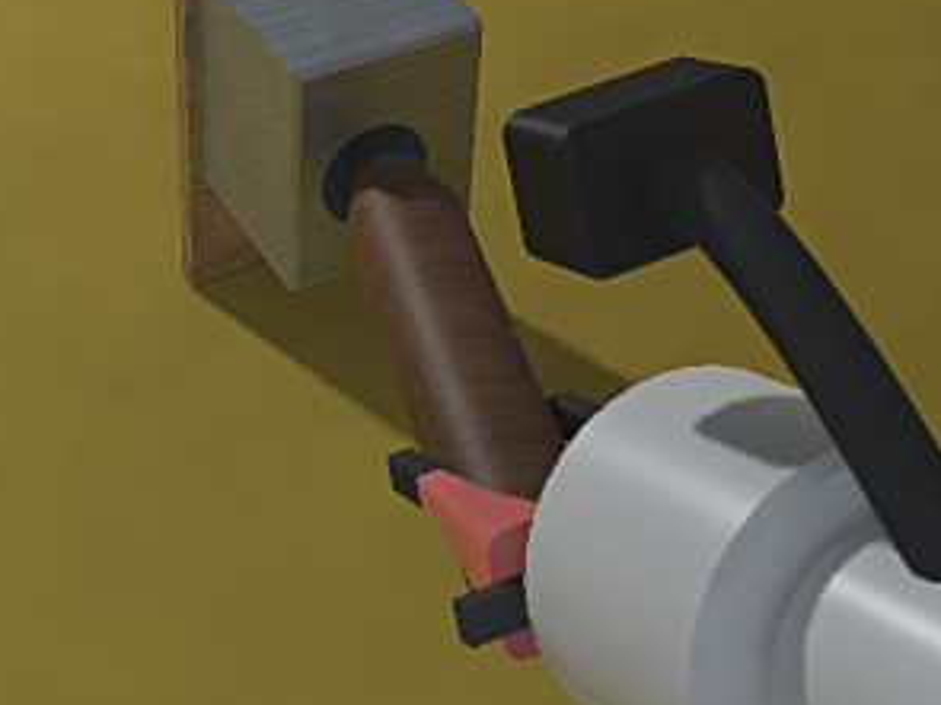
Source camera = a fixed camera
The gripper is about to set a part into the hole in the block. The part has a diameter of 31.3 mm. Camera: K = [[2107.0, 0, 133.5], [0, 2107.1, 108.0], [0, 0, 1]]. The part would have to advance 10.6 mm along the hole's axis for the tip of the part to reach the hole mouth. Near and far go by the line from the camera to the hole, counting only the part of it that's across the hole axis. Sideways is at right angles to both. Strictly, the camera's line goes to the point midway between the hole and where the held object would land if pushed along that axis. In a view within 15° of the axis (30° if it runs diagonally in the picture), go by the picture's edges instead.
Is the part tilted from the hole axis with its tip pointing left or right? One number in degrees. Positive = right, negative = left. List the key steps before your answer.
Tip at (387,180)
50 mm back along its center line: (435,302)
If it were straight, that would be at (485,292)
The difference has a component of 45.0 px left
At about 4.04 px/mm, that's 45.0 / 4.04 = 11.1 mm
Its rear end leans asin(11.1 / 50) = 13° that way, so its tip points right
Final answer: 13

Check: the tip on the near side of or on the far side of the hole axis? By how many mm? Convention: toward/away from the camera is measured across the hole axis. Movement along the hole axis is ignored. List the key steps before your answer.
Tip at (387,180), hole at (374,174)
Gap along the axis ≈ 10.6 mm
Pushed straight in, it lands at (368,158)
Its miss has a component of 16.0 px to the near side
Scale that way ≈ 2.54 px/mm
Offset = 16.0 / 2.54 = 6.3 mm
Final answer: Near side, 6.3 mm

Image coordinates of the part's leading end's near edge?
(370,159)

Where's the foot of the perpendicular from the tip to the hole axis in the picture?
(394,196)
